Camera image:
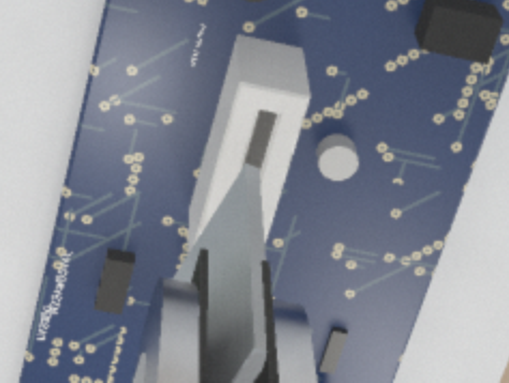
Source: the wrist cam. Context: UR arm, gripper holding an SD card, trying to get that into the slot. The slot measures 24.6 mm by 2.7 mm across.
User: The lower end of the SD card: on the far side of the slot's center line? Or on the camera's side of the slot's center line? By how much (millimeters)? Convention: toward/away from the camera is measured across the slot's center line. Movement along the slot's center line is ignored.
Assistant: 1.7 mm to the far side
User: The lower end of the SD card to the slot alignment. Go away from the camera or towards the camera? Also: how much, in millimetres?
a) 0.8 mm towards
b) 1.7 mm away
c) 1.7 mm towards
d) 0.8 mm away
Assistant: c
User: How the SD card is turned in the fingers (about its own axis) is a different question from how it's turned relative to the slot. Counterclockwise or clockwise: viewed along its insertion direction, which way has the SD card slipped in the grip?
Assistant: It has slipped clockwise in the grip.
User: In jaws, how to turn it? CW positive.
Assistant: -14.4°
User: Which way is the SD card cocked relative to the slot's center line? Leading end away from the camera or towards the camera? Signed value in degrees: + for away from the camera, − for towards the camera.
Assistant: 0.0
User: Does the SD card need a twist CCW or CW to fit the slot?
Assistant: It needs a 14.4° twist CCW.
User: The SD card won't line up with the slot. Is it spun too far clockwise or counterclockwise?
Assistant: It's spun 14.4° too far clockwise.
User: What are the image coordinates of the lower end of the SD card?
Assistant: [210, 231]
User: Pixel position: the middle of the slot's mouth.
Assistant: [246, 186]
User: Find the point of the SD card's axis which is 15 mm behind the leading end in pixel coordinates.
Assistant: [209, 313]
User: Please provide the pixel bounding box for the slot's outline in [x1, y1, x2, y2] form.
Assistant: [217, 111, 277, 257]
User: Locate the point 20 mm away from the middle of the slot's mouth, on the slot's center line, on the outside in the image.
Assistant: [251, 287]
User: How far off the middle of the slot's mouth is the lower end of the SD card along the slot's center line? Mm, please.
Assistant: 7.4 mm
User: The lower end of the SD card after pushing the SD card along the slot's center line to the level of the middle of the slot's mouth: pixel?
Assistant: [210, 197]
